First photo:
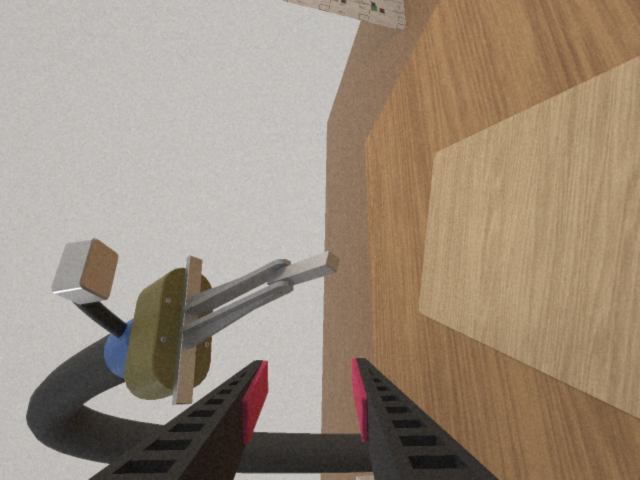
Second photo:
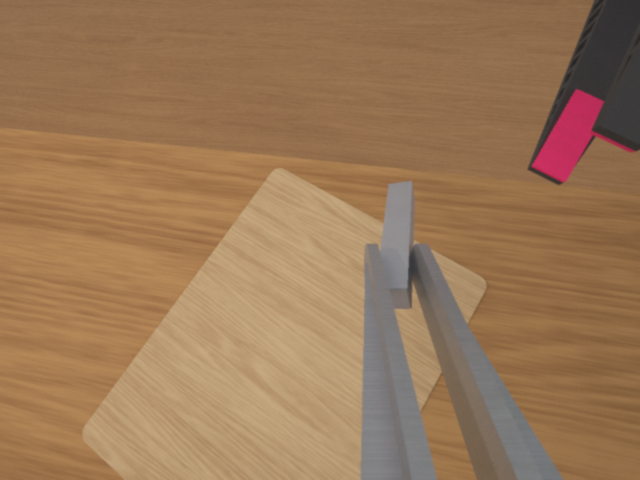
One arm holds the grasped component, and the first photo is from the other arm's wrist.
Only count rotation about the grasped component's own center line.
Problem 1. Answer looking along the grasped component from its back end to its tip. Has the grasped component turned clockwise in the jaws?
No
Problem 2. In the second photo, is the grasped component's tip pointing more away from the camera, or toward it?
Away
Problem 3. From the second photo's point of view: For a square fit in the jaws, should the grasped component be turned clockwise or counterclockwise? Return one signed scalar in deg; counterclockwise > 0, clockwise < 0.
-17
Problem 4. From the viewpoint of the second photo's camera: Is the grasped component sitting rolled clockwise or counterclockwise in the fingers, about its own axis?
Counterclockwise
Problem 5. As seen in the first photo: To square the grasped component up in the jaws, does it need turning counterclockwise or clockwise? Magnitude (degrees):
Counterclockwise, 17°
